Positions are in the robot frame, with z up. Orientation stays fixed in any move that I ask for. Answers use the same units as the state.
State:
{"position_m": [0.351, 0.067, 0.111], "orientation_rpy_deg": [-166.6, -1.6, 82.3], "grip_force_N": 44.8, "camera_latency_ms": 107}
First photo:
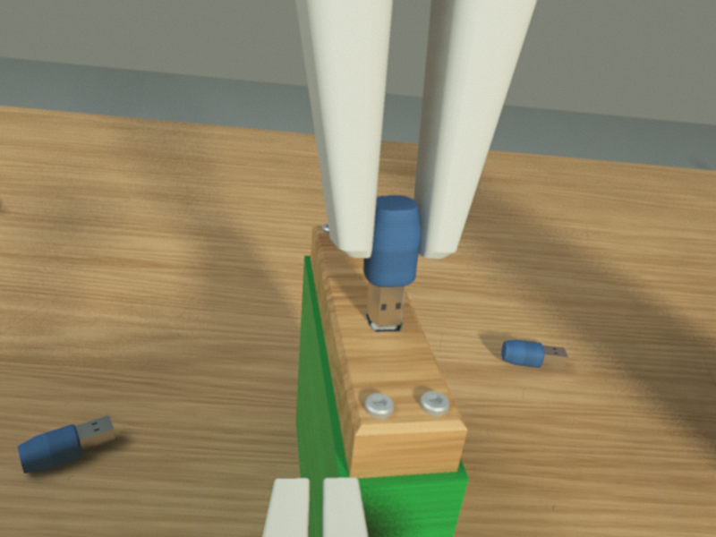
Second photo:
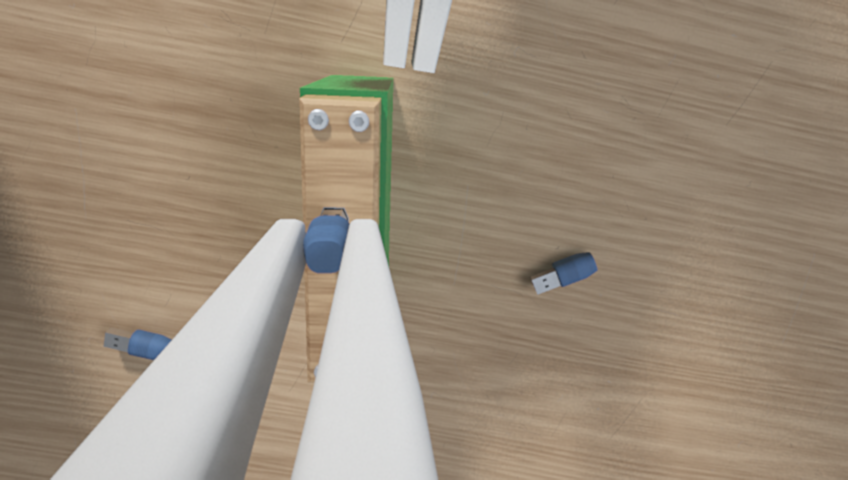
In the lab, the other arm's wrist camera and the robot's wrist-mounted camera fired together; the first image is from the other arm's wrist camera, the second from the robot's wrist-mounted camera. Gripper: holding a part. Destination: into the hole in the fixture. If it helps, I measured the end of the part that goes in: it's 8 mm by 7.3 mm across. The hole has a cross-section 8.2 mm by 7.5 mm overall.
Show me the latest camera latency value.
107 ms
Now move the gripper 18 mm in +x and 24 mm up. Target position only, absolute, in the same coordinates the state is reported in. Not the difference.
[0.369, 0.067, 0.135]
